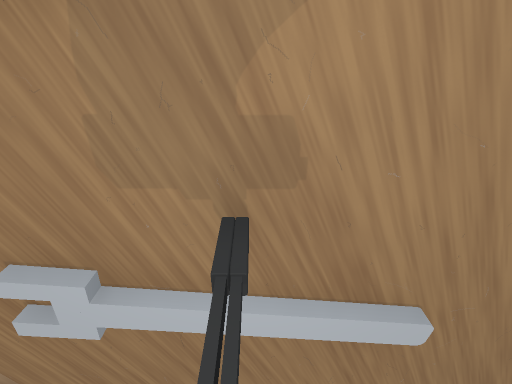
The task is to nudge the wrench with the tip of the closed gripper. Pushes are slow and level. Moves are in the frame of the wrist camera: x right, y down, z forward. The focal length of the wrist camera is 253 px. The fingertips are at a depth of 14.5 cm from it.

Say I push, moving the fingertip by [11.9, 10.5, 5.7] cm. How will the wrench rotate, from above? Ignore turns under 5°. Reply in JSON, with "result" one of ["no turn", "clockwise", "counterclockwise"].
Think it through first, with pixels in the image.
The push goes from [235, 226] to [390, 348].
In the image, it goes mostly right.
The center of mass is at [209, 313].
The push's line passes above the center of mass.
Pushing right, above the center of mass, turns it clockwise.
Answer: {"result": "clockwise"}

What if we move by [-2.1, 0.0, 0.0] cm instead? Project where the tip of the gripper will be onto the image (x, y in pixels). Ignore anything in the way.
[199, 226]
